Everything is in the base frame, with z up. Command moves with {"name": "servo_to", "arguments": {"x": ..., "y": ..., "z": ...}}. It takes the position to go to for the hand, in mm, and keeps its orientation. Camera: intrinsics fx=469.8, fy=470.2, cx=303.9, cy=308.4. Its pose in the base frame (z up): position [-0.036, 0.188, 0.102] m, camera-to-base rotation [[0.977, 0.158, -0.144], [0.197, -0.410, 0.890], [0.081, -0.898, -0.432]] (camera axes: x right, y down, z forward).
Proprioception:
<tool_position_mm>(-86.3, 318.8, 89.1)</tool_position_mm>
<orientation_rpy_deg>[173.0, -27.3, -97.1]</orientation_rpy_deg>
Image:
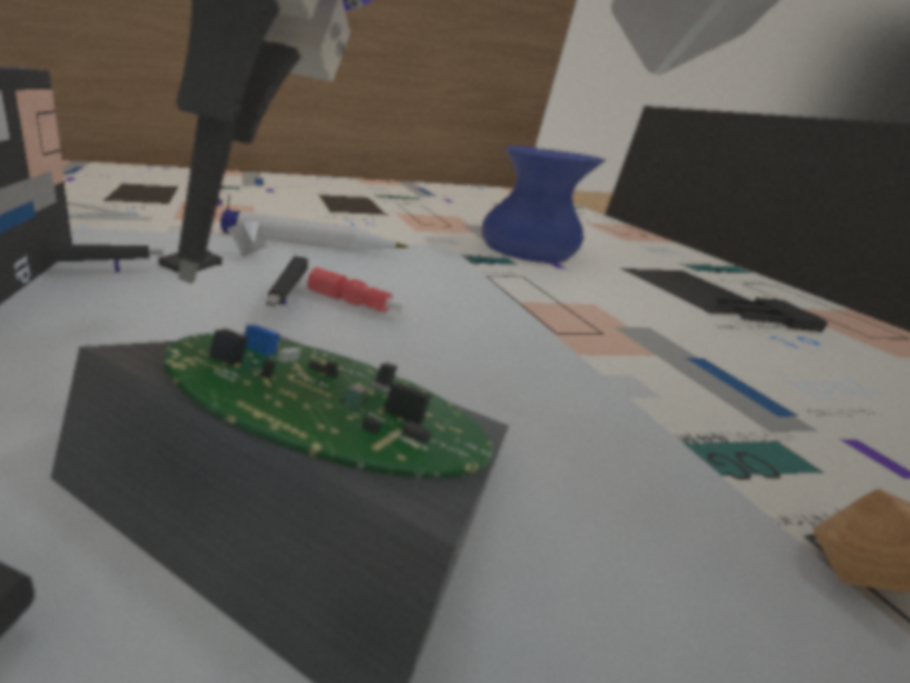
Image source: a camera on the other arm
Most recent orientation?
[173.0, -27.3, -97.1]
